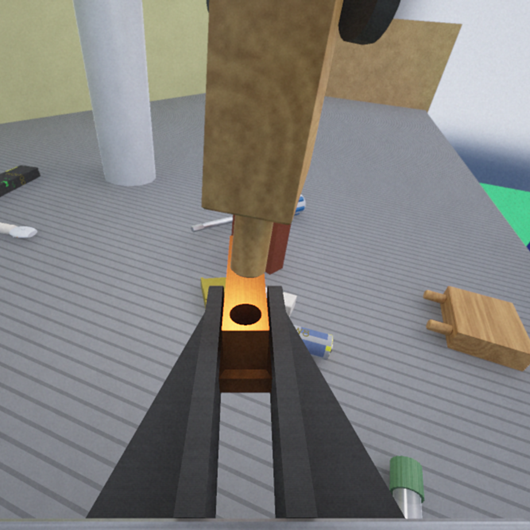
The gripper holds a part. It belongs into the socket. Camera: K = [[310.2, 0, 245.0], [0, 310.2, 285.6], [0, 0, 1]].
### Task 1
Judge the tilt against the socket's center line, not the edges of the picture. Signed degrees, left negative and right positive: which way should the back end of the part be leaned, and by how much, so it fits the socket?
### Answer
-6°
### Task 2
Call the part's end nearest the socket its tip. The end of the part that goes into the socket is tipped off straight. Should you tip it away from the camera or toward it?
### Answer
away
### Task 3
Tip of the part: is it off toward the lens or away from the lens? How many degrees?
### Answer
Toward the lens, 6°
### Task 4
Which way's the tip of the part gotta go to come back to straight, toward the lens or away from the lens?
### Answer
Away
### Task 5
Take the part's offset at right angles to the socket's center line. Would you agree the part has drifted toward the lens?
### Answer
Yes
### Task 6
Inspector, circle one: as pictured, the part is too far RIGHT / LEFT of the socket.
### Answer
Right
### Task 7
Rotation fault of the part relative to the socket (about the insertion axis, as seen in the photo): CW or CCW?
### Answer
CW
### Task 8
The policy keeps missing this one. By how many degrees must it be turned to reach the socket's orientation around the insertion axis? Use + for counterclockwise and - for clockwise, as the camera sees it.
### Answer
14°
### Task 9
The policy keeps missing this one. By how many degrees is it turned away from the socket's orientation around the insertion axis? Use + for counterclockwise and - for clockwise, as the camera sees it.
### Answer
-14°
